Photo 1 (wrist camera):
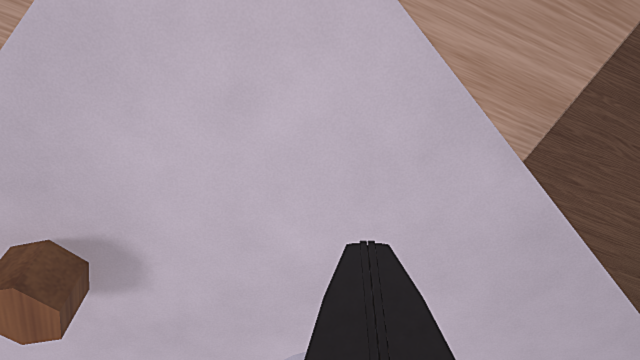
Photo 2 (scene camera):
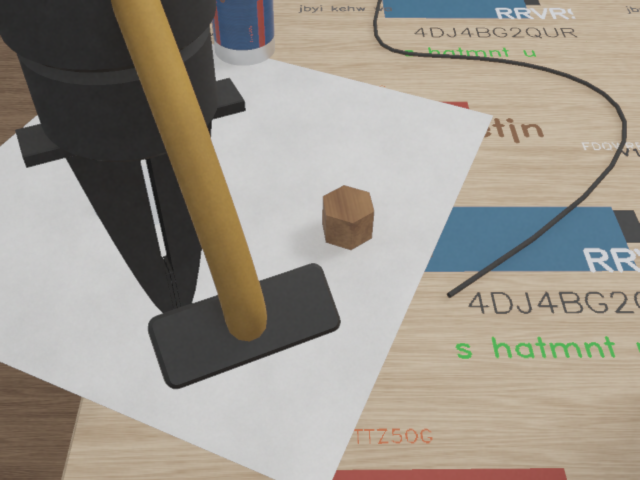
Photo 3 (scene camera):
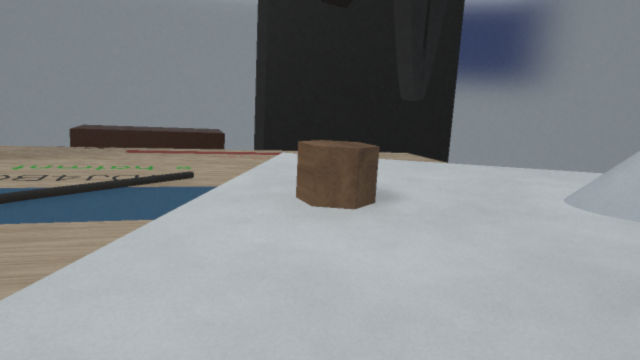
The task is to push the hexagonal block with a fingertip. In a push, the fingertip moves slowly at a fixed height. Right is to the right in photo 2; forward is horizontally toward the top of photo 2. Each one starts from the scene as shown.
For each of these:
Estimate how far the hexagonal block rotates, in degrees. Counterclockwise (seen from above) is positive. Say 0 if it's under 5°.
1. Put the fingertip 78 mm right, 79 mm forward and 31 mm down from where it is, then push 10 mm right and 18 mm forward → 0
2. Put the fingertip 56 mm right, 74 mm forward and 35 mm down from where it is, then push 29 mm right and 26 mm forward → 0
